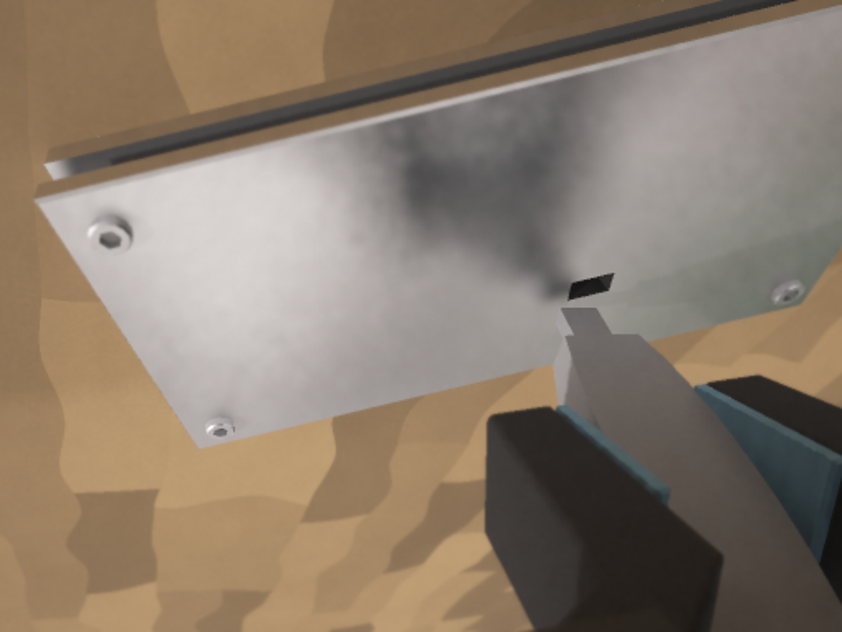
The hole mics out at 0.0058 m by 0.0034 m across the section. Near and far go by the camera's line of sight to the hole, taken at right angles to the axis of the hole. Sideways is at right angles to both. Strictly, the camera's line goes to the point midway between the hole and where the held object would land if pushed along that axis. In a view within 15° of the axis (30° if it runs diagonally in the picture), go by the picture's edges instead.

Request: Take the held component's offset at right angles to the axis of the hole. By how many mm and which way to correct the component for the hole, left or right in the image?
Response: 4 mm right
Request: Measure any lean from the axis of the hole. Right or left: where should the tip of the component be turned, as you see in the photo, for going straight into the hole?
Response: left
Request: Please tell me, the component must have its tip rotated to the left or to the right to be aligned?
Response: To the left.
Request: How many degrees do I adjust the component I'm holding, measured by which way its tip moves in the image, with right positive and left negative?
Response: -3.4°
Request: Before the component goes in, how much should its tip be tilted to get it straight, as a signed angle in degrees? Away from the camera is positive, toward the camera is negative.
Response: -8.7°
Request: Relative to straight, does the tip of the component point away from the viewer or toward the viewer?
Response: away
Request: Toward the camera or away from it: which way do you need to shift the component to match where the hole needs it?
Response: Toward
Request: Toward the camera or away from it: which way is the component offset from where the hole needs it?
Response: Away
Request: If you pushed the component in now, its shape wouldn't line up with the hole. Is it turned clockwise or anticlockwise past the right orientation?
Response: It's turned clockwise past it.
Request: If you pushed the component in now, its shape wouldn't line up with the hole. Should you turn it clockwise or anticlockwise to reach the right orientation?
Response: Turn it anticlockwise.
